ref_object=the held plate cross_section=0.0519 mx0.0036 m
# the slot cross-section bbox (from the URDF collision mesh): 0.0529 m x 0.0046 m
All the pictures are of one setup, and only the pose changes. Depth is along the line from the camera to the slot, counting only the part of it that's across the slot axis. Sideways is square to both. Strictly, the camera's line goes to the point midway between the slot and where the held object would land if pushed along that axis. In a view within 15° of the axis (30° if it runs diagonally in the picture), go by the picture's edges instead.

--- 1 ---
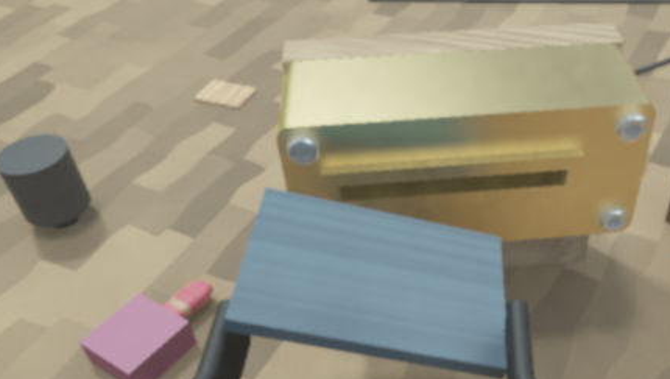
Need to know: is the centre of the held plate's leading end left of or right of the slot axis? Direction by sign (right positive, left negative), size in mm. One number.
-16
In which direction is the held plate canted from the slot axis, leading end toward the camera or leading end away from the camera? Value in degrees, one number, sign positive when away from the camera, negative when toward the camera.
1
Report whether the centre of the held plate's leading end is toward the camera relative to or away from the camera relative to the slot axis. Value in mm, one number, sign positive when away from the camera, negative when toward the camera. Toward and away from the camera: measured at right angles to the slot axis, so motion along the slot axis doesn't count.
-1
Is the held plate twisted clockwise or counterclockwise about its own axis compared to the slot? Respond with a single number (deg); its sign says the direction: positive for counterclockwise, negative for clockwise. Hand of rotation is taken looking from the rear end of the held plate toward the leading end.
-16

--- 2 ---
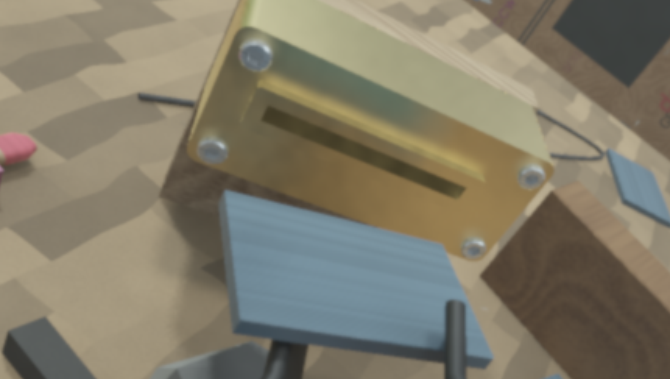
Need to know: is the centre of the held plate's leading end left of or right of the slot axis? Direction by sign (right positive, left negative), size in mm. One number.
-7
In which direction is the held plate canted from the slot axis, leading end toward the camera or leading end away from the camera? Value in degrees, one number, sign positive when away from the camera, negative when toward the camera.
2
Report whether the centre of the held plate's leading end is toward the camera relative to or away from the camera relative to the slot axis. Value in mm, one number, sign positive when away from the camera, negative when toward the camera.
2
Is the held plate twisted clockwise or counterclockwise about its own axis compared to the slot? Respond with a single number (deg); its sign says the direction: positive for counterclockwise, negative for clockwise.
0

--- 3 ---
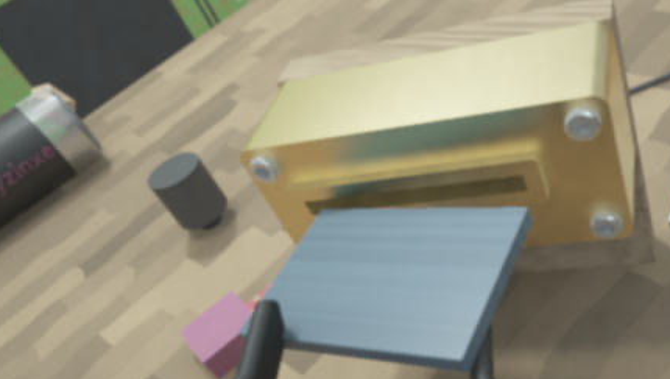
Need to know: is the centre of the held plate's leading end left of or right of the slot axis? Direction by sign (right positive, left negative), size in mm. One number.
3
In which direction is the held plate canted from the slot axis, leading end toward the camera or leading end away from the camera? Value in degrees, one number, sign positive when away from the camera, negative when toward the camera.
-6
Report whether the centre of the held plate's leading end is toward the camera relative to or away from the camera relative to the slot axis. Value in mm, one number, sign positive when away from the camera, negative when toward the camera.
-3
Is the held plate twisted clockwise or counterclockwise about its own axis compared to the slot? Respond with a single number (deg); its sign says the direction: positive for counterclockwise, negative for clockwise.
4

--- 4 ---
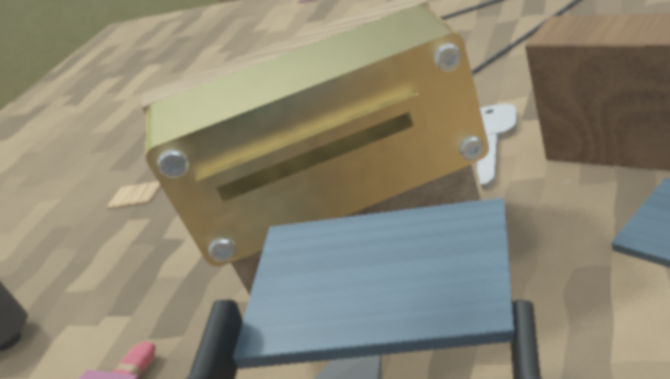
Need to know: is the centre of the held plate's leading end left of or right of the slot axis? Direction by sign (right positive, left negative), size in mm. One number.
9
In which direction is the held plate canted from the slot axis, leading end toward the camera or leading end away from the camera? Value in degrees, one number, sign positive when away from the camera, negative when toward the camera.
-4
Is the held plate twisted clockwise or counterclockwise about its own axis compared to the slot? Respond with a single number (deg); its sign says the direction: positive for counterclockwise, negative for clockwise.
-3

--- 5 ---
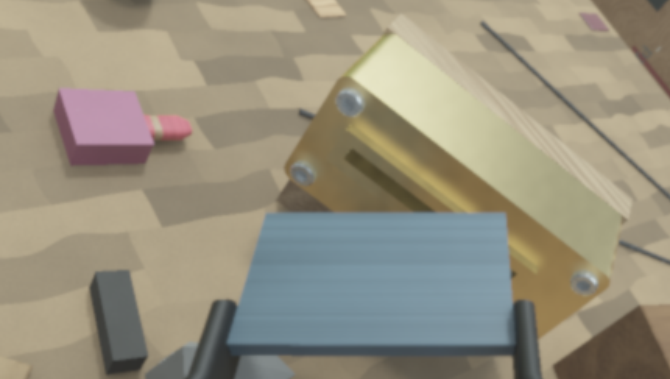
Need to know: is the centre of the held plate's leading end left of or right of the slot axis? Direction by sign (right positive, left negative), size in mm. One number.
-9
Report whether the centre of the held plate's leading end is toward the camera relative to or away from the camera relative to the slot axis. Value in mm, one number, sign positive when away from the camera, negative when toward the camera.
-12
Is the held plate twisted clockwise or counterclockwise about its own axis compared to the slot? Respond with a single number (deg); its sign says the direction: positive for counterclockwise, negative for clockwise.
34

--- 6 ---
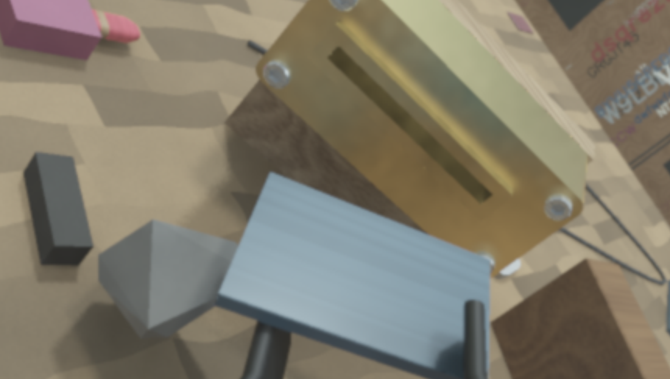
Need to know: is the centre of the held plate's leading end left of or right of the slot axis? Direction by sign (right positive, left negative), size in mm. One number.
5
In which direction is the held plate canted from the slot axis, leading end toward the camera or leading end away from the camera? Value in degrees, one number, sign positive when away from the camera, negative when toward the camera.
-2
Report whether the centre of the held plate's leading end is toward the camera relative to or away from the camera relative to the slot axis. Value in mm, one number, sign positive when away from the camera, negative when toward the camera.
8
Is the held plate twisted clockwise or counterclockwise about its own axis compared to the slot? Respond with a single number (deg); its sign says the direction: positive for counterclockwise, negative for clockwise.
17

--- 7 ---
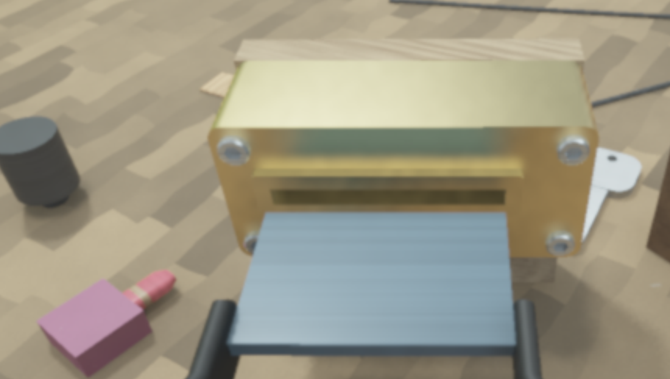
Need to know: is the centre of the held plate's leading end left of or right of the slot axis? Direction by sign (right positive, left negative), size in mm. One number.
0
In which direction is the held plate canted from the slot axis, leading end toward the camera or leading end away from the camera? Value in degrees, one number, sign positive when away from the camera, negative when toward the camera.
0
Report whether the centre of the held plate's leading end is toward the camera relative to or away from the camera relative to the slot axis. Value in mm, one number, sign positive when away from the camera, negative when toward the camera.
0
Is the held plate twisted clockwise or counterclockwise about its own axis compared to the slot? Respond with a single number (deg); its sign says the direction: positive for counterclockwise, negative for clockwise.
0

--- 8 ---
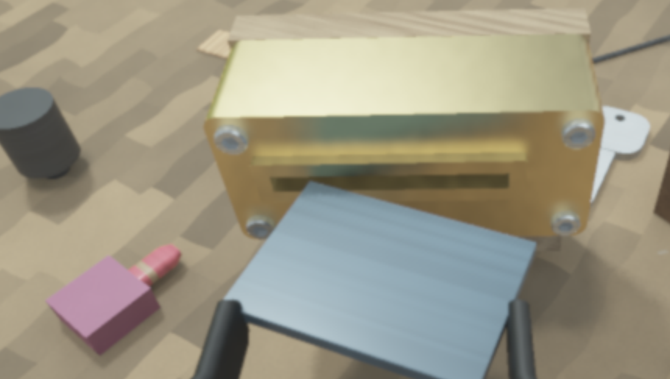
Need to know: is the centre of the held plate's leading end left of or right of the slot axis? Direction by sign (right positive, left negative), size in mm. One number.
7
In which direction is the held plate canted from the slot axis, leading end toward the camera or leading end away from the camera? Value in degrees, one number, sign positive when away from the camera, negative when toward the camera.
-2
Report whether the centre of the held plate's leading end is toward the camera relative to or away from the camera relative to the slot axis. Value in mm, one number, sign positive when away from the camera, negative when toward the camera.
0
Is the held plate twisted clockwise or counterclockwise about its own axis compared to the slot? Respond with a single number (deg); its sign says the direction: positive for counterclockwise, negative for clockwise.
0
